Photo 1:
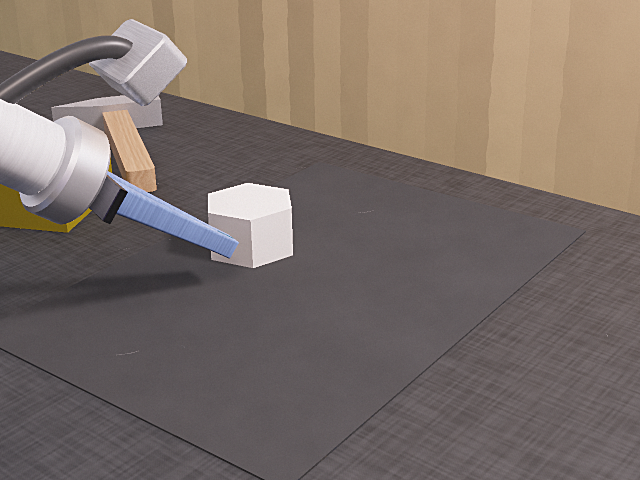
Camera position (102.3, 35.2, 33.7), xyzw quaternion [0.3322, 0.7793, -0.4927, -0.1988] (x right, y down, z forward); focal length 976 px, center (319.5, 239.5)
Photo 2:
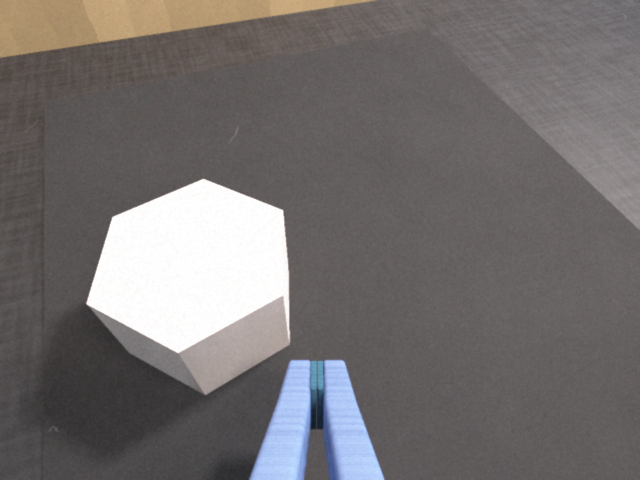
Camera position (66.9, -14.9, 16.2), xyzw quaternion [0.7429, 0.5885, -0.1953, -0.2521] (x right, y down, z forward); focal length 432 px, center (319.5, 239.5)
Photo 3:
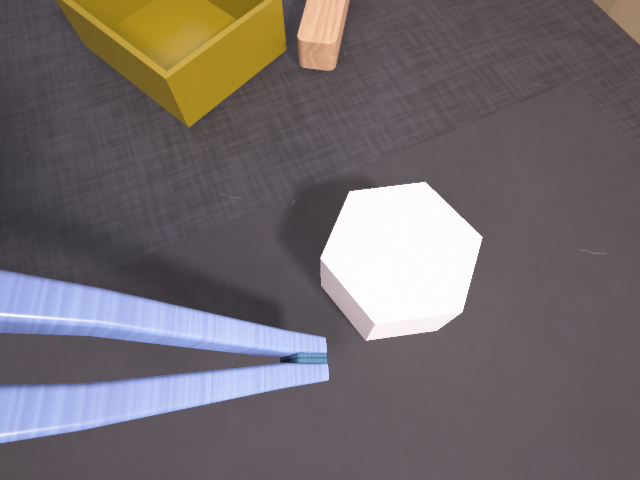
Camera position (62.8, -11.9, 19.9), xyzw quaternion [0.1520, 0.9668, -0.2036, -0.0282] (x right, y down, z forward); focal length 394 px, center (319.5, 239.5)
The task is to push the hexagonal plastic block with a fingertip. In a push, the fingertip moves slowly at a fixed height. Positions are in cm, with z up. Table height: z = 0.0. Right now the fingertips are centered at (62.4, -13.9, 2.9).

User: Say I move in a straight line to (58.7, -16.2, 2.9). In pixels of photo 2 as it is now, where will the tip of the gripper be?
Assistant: (229, 294)

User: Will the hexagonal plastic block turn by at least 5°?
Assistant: No.
